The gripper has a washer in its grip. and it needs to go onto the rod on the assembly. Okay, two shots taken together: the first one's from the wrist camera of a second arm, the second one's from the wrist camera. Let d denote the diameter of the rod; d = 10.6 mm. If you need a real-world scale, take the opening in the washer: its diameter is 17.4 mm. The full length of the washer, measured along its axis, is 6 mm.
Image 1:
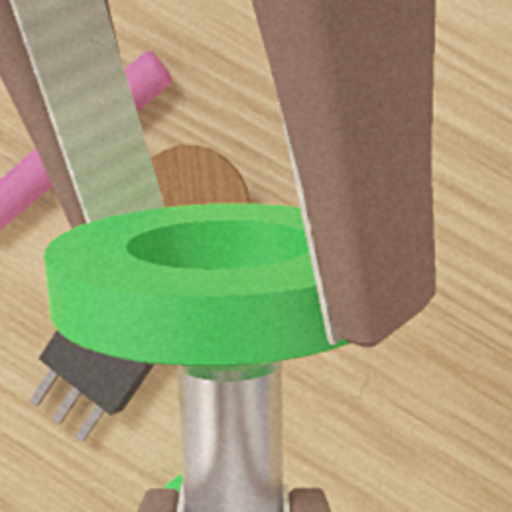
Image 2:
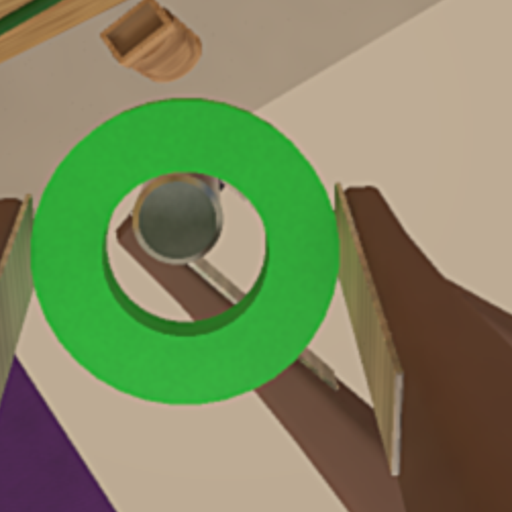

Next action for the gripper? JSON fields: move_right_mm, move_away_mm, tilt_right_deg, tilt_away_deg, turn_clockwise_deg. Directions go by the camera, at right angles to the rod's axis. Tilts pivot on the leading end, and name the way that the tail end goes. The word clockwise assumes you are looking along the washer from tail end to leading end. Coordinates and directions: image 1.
{"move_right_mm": 0.6, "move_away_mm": 1.9, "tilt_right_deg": 0, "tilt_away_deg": 0, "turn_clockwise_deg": 0}
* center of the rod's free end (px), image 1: [229, 354]
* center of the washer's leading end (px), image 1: [222, 304]
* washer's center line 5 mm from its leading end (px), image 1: [220, 253]
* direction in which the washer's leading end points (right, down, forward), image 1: [0.02, 0.90, 0.43]
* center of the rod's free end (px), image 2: [177, 220]
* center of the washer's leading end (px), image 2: [186, 243]
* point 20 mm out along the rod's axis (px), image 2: [172, 255]
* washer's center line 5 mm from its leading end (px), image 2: [185, 252]
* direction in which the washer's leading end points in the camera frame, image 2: [-0.02, -0.08, 1.00]
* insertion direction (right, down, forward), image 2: [-0.02, -0.08, 1.00]
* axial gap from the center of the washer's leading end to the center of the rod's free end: 5.7 mm
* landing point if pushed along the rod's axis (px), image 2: [187, 234]
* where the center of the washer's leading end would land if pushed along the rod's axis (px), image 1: [224, 361]
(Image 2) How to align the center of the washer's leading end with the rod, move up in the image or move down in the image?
up
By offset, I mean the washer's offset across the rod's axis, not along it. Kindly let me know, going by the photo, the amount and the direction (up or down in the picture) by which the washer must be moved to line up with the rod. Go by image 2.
Up, 1.6 mm
